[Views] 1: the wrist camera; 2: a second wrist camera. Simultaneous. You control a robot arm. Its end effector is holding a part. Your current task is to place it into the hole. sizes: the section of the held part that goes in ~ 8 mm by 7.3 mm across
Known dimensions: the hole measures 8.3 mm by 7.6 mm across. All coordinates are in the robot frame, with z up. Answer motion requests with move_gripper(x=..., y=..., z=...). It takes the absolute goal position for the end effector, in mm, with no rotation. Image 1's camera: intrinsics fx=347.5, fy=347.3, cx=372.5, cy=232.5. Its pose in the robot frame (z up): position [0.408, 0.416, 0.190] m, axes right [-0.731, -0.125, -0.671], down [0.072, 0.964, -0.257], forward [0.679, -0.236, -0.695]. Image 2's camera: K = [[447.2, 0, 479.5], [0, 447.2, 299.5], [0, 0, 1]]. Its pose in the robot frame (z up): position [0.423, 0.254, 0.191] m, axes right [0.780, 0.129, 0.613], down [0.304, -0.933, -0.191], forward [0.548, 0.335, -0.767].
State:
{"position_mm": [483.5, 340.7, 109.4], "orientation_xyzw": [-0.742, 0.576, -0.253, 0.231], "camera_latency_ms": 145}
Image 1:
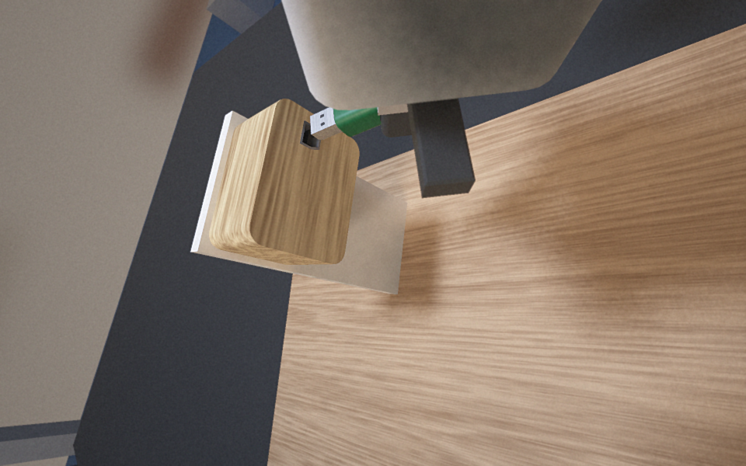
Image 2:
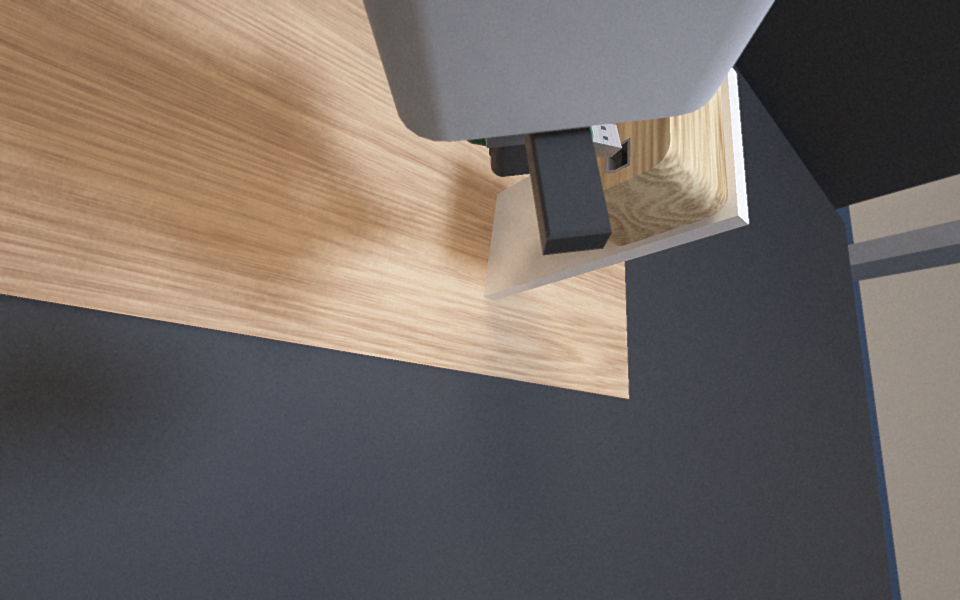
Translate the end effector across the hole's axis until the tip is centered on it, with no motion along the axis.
move_gripper(x=483.5, y=340.7, z=106.8)

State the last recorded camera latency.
145 ms

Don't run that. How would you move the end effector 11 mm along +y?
move_gripper(x=483.5, y=351.7, z=109.4)
